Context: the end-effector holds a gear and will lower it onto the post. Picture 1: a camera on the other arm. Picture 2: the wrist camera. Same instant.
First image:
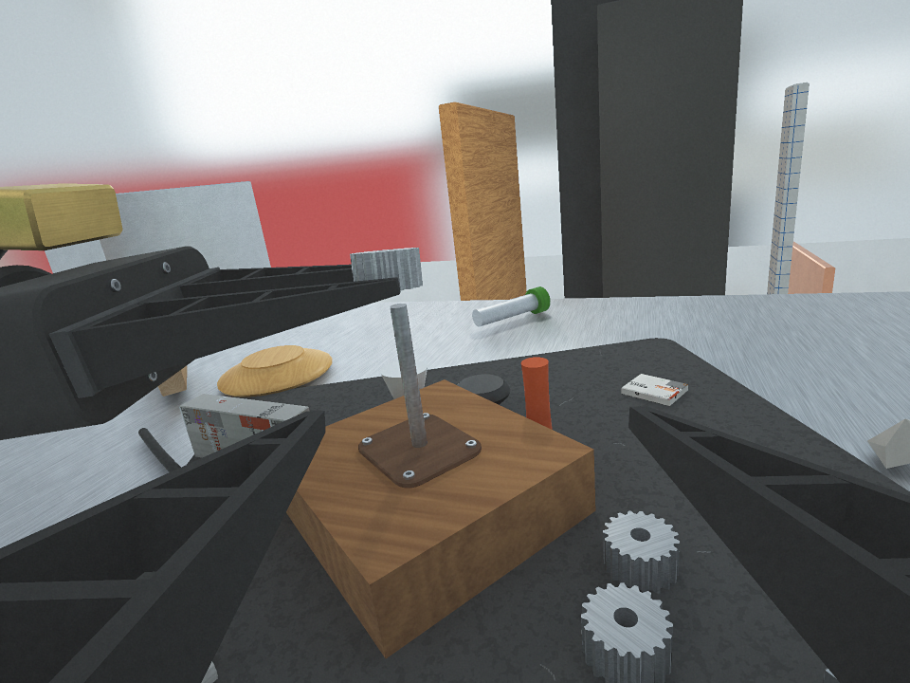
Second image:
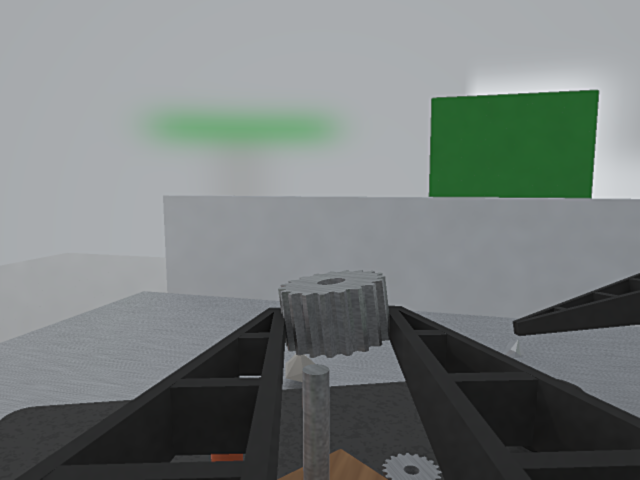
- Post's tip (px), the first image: (398, 305)
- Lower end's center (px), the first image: (389, 288)
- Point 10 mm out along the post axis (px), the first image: (394, 282)
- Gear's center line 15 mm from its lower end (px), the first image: (384, 251)
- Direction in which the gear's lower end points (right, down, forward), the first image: [0.09, 0.97, 0.21]
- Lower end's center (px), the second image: (338, 338)
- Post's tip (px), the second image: (315, 369)
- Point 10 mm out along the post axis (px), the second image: (315, 333)
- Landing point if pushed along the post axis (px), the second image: (338, 371)
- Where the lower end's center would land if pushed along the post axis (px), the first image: (392, 309)
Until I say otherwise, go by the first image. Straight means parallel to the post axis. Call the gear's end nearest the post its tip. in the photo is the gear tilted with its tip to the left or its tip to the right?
left
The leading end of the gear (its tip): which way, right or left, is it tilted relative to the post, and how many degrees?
Left, 2°
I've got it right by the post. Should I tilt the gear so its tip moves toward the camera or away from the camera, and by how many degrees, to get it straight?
Tip away from the camera, 7°
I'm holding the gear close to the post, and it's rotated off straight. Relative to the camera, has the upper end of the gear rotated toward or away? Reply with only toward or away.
away
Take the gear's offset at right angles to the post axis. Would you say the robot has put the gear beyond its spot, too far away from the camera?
No
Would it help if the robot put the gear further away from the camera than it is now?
Yes
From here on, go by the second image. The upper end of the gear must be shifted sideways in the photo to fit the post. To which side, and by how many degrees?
Right, 7°
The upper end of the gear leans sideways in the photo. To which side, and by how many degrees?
Left, 7°
